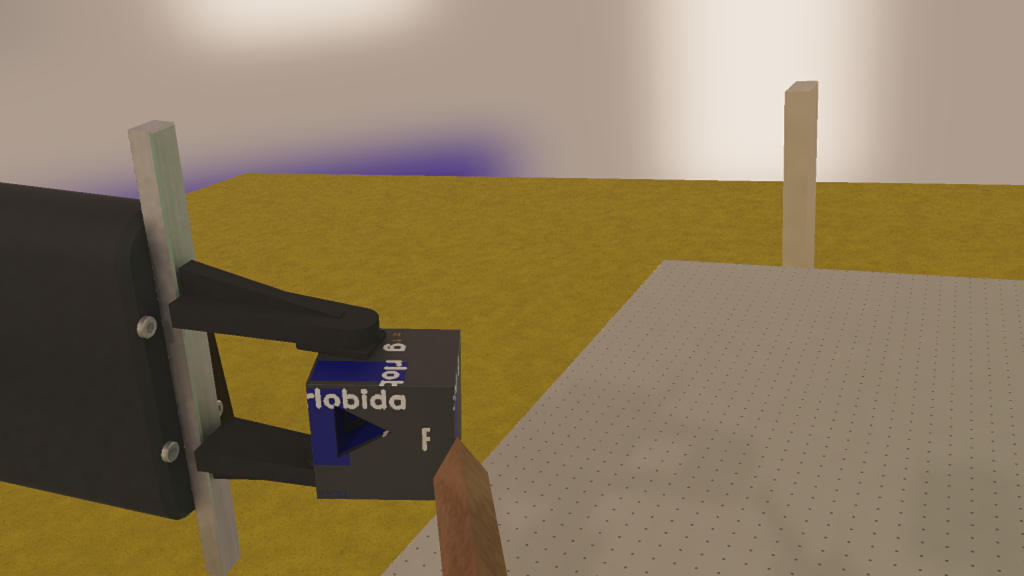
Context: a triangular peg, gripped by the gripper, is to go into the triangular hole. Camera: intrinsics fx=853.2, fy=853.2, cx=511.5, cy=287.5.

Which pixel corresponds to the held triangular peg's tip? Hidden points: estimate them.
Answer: (459, 462)
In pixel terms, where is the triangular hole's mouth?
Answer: (354, 432)
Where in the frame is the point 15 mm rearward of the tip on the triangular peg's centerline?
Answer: (466, 513)
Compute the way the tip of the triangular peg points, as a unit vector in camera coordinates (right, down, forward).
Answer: [-0.15, -0.44, 0.89]
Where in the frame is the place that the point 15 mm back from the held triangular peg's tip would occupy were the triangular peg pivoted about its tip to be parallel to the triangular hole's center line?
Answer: (454, 513)
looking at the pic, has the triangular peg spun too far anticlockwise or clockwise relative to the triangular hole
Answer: clockwise
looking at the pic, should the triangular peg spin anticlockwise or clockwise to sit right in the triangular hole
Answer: anticlockwise
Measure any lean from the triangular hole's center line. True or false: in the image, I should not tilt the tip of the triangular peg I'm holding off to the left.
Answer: True
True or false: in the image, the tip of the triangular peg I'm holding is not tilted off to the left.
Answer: False
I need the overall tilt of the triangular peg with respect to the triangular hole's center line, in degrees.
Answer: 8.5°
